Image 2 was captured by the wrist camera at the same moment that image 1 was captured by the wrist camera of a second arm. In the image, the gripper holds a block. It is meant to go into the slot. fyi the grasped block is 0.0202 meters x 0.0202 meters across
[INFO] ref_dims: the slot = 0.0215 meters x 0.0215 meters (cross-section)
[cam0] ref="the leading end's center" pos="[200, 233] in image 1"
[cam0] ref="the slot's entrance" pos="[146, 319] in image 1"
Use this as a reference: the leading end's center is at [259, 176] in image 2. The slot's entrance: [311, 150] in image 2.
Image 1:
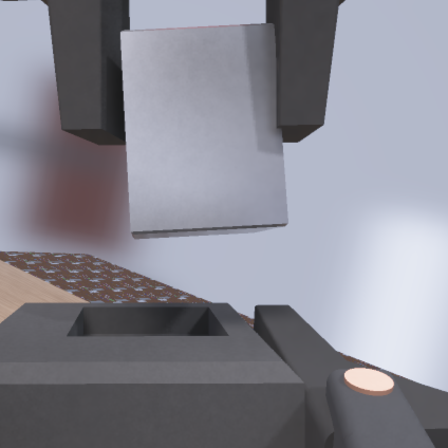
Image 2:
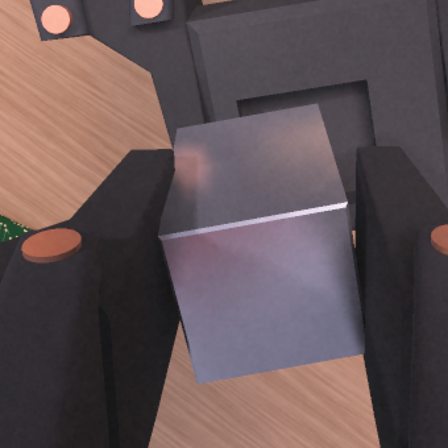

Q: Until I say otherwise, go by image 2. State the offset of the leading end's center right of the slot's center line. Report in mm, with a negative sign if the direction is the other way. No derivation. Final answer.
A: -8.2
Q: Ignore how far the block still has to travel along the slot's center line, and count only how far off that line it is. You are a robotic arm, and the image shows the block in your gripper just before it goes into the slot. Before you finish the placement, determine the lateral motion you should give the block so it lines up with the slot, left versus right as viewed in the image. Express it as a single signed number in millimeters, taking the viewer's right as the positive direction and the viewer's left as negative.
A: +8.2 mm
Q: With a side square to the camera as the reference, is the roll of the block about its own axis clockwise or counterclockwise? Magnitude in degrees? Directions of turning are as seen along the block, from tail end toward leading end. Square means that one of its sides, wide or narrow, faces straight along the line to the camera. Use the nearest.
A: 6 degrees counterclockwise
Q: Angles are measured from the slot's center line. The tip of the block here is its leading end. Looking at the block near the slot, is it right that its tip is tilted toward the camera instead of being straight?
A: Yes
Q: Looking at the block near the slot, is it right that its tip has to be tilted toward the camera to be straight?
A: No
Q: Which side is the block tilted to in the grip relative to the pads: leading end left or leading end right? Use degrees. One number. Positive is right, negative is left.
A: -4
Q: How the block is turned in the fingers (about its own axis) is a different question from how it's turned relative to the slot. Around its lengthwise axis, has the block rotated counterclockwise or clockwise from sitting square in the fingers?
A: counterclockwise
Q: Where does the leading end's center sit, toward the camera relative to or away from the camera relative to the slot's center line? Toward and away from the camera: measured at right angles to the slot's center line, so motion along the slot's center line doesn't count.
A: toward
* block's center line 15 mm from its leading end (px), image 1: [194, 132]
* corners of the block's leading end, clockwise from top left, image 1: [130, 234], [288, 226], [255, 232], [133, 239]
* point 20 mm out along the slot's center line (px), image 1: [146, 187]
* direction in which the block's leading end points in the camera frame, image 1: [0.05, 1.00, -0.07]
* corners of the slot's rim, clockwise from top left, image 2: [236, 100], [366, 79], [383, 199], [258, 218]
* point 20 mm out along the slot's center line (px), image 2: [318, 207]
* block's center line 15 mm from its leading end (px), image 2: [264, 236]
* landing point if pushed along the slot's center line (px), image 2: [261, 142]
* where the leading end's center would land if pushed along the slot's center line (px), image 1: [200, 323]
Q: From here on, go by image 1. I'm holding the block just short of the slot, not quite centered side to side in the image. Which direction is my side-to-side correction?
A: Leftward.
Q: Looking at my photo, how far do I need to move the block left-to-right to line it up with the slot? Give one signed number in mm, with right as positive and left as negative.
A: -8.1 mm
